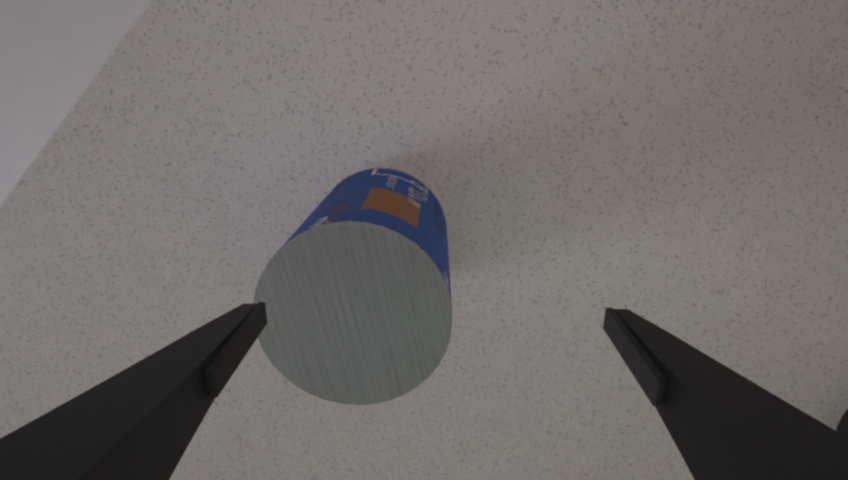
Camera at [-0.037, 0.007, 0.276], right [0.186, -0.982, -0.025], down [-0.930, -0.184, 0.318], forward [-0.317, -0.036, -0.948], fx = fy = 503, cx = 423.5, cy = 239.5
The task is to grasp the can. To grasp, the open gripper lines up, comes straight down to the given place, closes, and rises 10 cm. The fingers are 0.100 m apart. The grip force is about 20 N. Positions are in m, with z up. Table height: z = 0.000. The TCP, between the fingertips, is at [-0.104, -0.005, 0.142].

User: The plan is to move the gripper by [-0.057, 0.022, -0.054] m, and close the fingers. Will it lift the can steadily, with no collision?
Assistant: No.

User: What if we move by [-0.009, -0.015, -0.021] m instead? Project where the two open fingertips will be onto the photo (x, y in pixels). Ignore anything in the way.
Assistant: [326, 314] and [619, 319]

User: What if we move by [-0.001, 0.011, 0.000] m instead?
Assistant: [230, 310] and [566, 315]

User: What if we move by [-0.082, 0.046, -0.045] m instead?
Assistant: [176, 414] and [407, 418]

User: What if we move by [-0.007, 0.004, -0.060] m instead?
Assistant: [301, 260] and [542, 263]

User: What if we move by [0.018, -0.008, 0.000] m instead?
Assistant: [300, 260] and [650, 265]

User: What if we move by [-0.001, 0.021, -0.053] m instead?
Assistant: [256, 244] and [508, 247]

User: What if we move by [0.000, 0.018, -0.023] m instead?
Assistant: [236, 272] and [530, 276]

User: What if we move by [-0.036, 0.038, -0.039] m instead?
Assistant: [193, 330] and [448, 335]
